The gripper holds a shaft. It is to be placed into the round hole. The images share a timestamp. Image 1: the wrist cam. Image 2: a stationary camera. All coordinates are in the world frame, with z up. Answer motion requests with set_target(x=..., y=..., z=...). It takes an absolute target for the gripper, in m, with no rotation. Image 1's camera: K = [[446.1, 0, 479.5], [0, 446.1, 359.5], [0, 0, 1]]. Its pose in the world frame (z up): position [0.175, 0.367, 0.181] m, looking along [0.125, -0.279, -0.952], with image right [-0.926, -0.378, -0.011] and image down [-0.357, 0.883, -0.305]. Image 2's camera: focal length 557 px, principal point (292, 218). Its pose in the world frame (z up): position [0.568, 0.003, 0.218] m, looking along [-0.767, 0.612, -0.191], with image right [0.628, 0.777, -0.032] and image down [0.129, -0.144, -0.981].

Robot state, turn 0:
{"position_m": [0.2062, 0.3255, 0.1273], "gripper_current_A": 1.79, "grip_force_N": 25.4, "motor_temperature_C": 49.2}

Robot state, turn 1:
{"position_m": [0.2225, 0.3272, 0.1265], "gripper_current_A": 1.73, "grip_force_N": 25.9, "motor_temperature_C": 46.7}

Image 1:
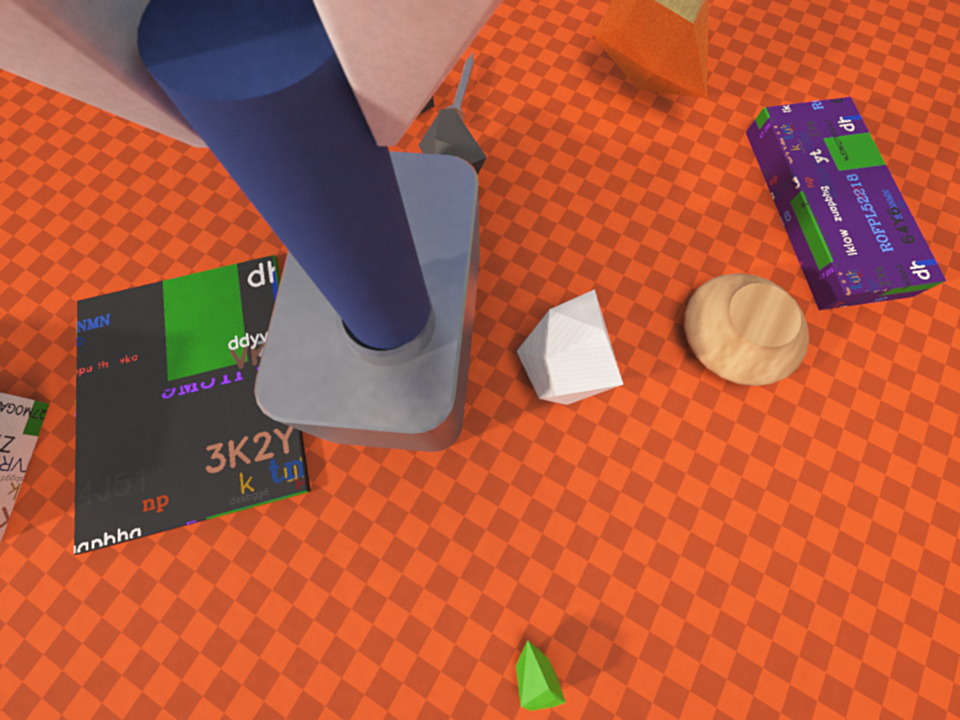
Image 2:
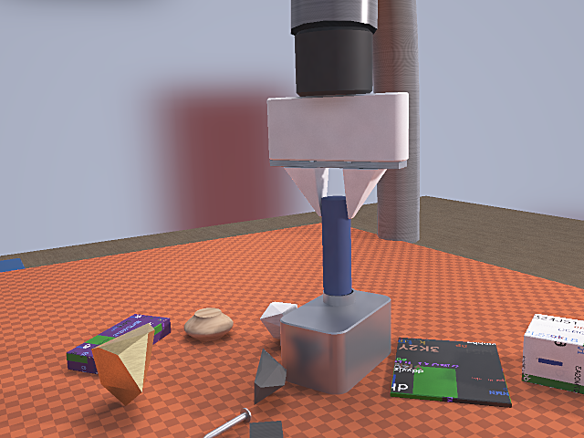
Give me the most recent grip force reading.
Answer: 25.9 N
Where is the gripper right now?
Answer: [0.2225, 0.3272, 0.1265]
